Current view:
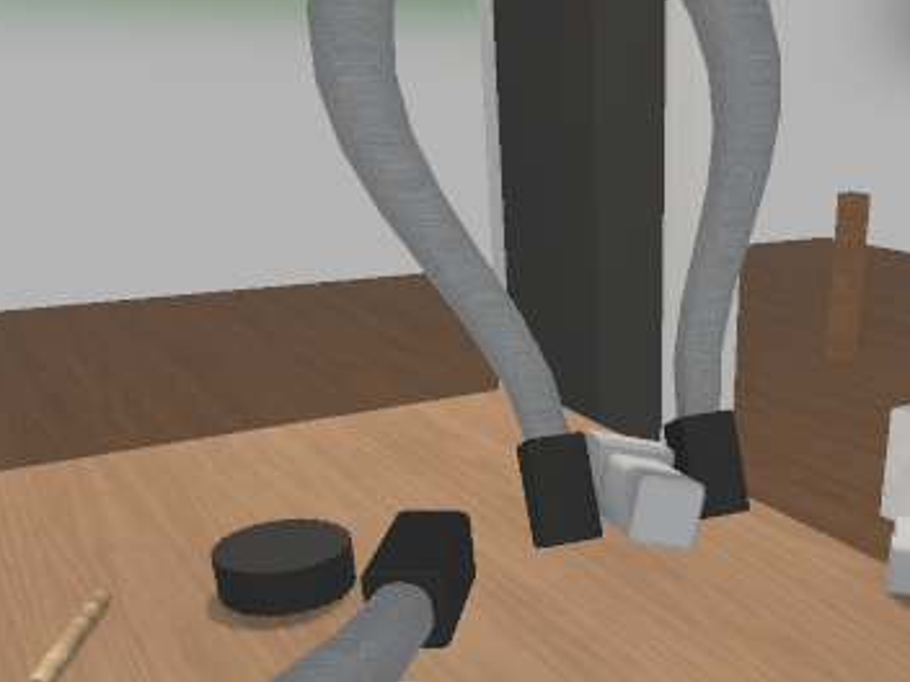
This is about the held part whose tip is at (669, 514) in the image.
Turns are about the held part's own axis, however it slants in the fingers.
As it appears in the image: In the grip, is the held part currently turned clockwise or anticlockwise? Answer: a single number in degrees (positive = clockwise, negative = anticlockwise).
+18.1

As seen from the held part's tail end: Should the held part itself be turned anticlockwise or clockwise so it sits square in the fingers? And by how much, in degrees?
18.1° clockwise

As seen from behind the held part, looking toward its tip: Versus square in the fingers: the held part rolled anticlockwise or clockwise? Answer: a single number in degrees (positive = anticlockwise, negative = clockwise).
+18.1
